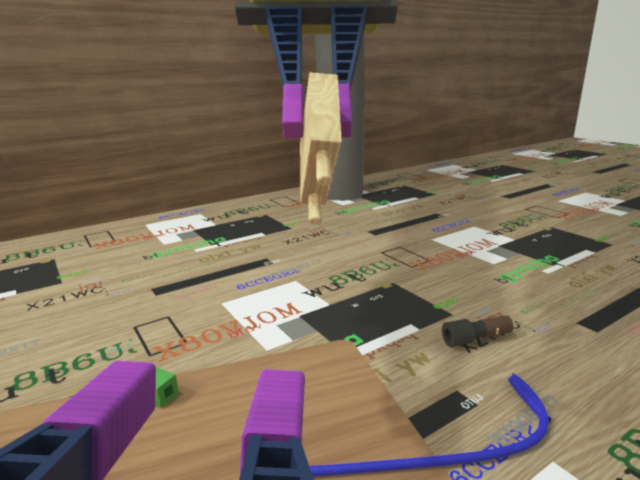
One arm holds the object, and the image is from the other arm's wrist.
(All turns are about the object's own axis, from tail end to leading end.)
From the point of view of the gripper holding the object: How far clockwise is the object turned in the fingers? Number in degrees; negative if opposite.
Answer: -7.6
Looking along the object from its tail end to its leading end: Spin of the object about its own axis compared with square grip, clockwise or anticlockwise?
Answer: anticlockwise
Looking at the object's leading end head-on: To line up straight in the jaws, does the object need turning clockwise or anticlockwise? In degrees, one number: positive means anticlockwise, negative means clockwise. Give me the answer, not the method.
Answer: 7.6
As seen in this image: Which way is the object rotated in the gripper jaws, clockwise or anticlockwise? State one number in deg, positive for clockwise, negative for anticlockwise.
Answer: 7.6
